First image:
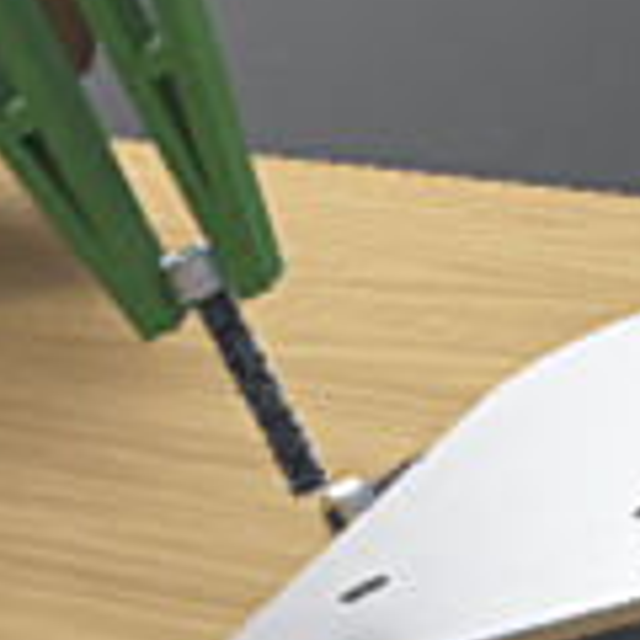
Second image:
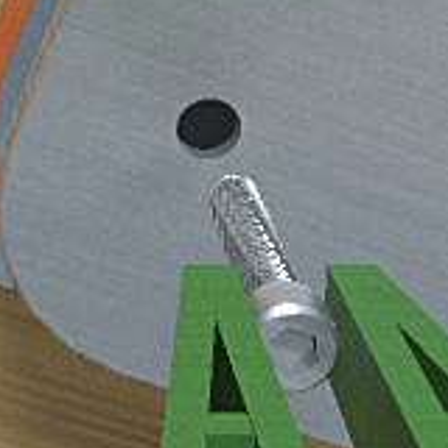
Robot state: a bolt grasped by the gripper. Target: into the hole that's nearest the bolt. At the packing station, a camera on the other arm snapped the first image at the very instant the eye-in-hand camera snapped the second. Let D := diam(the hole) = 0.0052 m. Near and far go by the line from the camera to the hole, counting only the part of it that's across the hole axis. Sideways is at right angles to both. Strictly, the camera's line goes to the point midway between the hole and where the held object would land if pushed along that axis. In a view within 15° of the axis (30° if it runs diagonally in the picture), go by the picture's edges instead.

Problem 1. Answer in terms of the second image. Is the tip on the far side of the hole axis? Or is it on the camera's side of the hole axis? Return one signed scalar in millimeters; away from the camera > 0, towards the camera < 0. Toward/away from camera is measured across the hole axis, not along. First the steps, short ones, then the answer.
The second image: tip at (234, 198), hole at (208, 128)
The first image: tip at (312, 490), hole at (364, 589)
Let g be the gap along the axis, d the offset away from the second image's camera, and s the offset to the right in the second image
s ≈ -0.1 mm
In the second image it looks 5.5 mm out along the axis: 0.38 g + 0.92 d = 5.5
In the first image it looks 10.2 mm out along the axis: 0.97 g - 0.25 d + 0.02 s = 10.2
Solving: g = 10.9 mm, d = 1.5 mm
Answer: 1.5
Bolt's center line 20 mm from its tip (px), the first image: (211, 297)
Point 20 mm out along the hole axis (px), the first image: (265, 401)
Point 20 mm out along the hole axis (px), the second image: (248, 231)
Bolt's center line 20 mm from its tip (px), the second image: (280, 318)
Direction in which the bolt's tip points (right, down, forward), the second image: [0.00, -0.22, 0.98]
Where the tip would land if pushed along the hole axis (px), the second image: (213, 144)
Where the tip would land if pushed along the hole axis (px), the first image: (365, 592)
